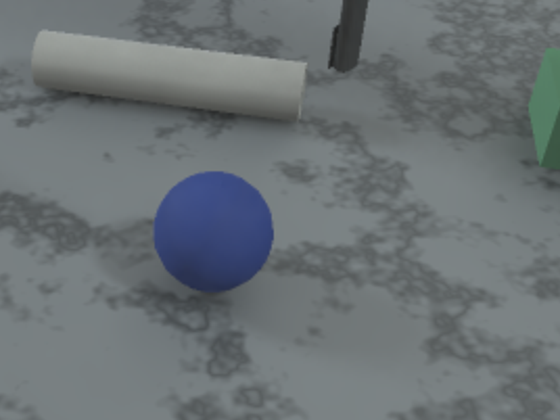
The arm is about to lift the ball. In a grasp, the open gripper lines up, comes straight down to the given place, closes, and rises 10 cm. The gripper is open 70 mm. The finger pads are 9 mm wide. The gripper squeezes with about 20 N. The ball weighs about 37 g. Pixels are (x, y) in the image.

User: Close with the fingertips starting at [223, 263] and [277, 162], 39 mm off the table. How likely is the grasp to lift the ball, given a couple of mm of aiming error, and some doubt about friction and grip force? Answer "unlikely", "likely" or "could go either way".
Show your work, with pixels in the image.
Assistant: Way in: clear.
The fingers overlap it by 7 mm from their tips.
They meet a corner or a slope.
That's too steep for friction to hold.
Answer: unlikely
